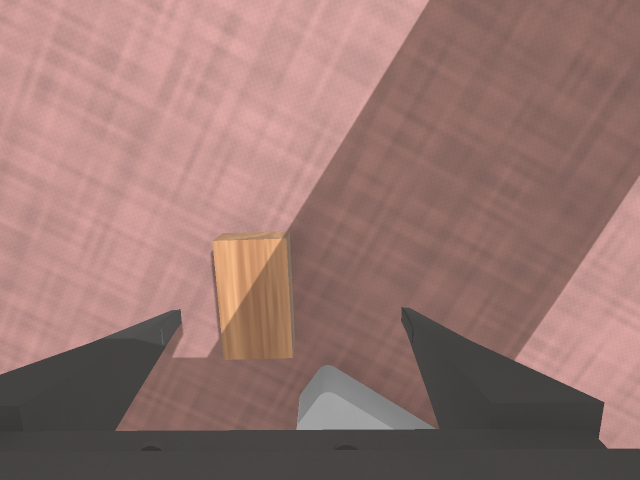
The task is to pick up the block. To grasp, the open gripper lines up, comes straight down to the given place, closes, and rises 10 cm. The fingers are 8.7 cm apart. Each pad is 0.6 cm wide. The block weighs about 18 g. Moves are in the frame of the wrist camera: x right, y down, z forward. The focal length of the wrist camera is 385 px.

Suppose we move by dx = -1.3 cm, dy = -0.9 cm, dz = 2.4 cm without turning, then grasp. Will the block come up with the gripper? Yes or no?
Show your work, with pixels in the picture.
Open fingertips: (171, 286) and (360, 284)
Their height above the table: 1.0 cm
Way in: clear.
The fingers overlap it by 0.7 cm from their tips.
Width at the pads: 3.1 cm
Once gripped, the pads press on it head-on.
Weight: about 18 g
Center of mass: (257, 294), 0.5 cm horizontally from the middle of where it's gripped
The pads can hold that.
Answer: Yes

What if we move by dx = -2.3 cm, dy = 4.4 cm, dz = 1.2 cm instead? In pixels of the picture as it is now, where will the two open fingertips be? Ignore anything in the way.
(138, 412) and (341, 410)

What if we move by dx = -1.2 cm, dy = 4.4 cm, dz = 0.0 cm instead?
(150, 427) and (370, 425)
